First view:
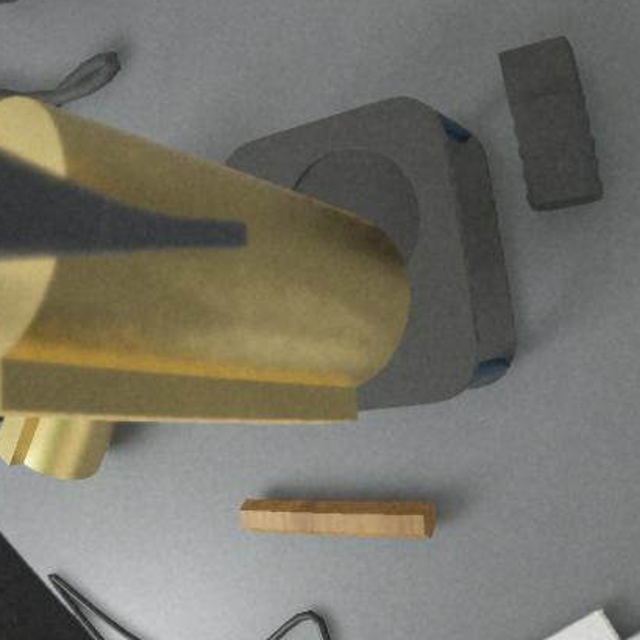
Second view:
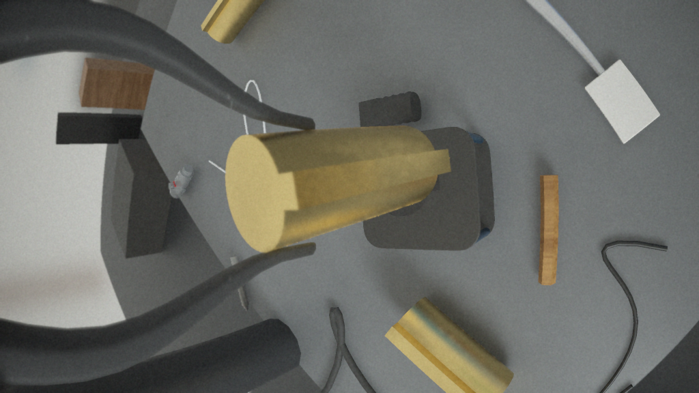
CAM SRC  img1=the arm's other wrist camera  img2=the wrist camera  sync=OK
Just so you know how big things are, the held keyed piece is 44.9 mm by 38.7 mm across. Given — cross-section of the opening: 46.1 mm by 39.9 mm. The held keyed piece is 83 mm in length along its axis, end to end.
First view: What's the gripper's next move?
Tilt the held keyed piece's tail end 6.5 deg toward the bottom of the picture and 7.9 deg nearer to the camera, pivoting on its tip. Move the held keyed piece 18.9 mm toward the top of the picture and 14.3 mm further from the camera. Then slide it straight in.
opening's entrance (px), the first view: [348, 223]
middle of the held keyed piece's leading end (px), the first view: [331, 302]
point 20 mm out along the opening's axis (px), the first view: [310, 216]
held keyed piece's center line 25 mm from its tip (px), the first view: [255, 286]
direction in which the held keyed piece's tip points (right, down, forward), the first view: [0.69, 0.15, 0.71]
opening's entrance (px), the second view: [399, 183]
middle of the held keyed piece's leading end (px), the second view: [404, 165]
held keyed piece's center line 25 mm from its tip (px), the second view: [370, 171]
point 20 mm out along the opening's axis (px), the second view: [381, 185]
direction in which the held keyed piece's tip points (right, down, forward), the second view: [0.70, -0.18, 0.69]
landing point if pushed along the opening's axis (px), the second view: [431, 165]
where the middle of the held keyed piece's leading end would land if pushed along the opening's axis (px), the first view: [392, 301]

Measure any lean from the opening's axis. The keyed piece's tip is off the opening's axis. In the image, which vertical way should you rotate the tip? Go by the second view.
Down

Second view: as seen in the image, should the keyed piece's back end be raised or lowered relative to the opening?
it should be raised.

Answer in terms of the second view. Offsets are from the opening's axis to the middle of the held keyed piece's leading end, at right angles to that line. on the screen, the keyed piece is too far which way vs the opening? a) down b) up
b
